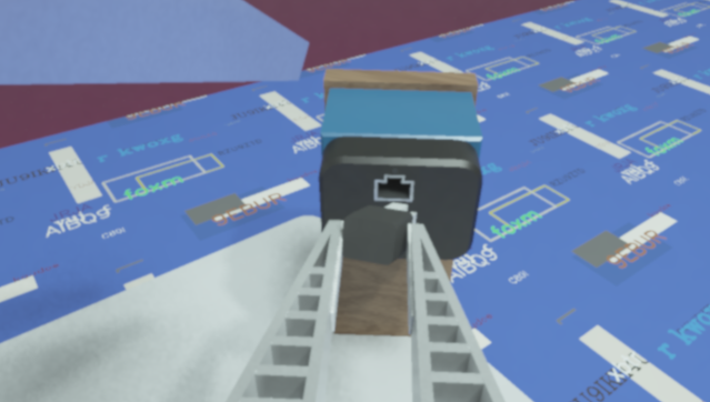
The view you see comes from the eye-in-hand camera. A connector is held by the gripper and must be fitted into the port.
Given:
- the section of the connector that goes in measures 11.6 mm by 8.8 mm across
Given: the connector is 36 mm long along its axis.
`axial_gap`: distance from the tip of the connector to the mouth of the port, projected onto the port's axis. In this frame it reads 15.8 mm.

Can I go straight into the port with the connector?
No. Tilt the connector's rear end 14° right and 28° away from the camera, pivoting on its tip. Shift the connector 2 mm left and 1 mm toward the camera. Then push it straight in.
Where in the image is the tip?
(398, 219)
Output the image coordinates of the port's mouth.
(393, 190)
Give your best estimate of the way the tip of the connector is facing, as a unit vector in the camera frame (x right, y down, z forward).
[0.27, -0.19, 0.94]
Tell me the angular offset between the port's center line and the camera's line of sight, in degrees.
34°
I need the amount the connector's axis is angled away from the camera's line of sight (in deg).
17°
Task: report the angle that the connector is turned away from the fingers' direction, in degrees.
31°
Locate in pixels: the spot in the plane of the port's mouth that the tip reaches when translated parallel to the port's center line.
(398, 193)
